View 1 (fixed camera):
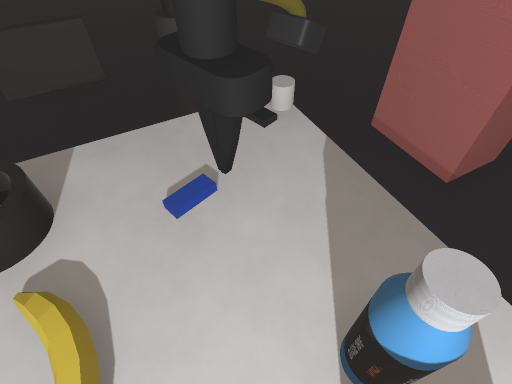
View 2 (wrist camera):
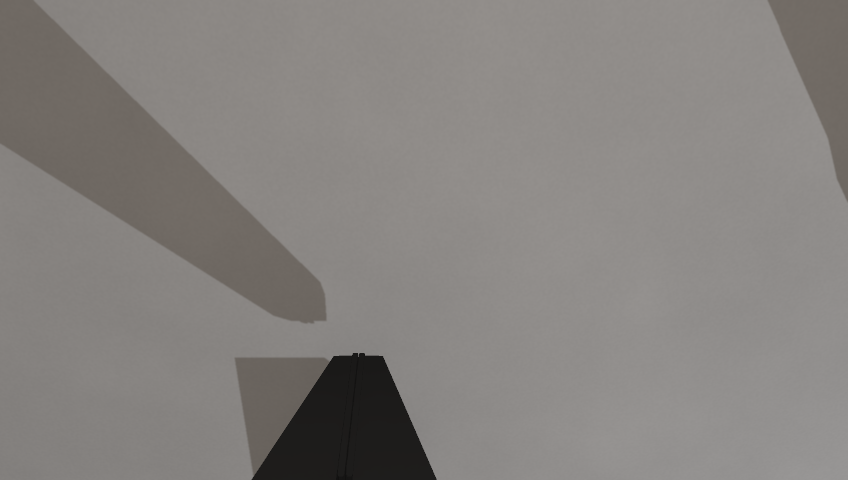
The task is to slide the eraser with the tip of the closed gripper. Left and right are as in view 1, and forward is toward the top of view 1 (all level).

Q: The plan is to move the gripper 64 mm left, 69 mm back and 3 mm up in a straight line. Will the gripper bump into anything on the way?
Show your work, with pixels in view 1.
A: Path of the gripper's tip: (225, 170) to (151, 220)
Height above the table: 7 mm to 10 mm
After 18 mm, a finger hits the eraser at (209, 178).
Answer: Yes
